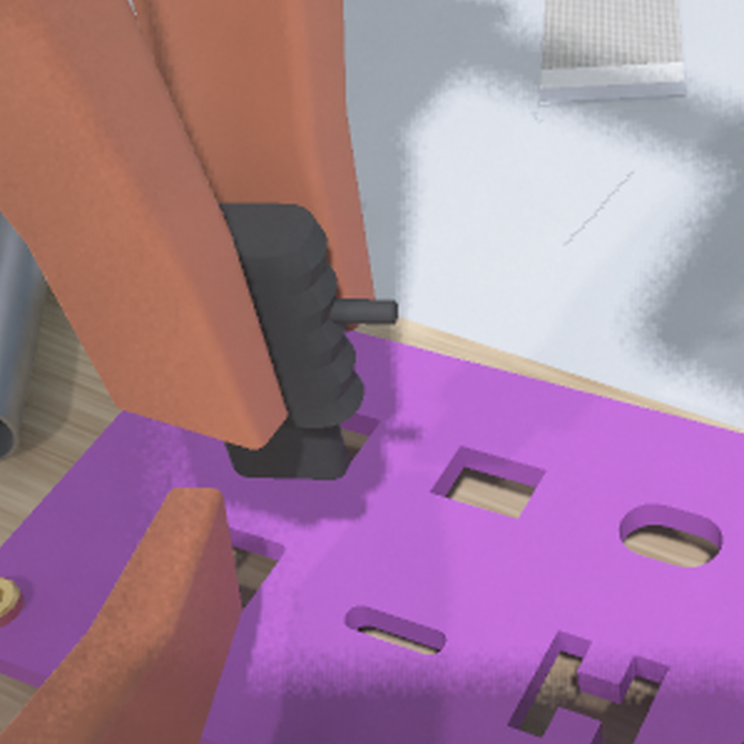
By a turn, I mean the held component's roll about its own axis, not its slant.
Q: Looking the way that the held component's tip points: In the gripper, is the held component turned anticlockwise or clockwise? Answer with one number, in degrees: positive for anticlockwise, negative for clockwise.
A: 18
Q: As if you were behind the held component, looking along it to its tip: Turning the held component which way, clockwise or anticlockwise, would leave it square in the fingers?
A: Clockwise
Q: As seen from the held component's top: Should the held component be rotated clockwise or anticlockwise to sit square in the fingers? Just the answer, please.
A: Clockwise
